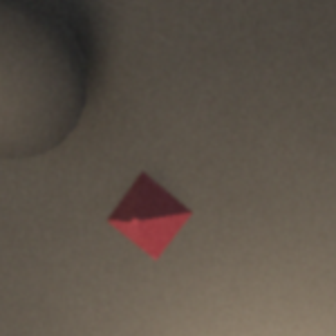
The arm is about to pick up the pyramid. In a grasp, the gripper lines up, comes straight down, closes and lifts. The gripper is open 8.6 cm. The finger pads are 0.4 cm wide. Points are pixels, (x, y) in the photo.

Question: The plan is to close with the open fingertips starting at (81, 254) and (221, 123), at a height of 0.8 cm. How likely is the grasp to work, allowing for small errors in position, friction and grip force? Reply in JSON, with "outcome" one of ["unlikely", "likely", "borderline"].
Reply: {"outcome": "borderline"}
